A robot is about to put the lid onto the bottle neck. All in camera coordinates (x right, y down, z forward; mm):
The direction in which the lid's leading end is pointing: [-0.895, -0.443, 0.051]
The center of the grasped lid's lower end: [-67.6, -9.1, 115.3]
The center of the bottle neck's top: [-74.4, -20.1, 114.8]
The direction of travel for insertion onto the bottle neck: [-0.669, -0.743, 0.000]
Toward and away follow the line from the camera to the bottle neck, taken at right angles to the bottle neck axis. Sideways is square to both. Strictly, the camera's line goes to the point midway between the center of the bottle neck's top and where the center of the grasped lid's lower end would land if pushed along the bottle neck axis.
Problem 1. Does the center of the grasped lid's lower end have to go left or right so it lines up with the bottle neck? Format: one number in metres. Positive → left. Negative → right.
-0.002

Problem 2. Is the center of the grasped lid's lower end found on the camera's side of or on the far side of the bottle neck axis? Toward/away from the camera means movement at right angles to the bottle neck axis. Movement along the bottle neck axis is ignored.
Far side

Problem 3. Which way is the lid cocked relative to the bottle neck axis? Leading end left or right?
Left

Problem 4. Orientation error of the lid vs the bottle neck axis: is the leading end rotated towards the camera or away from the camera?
Away
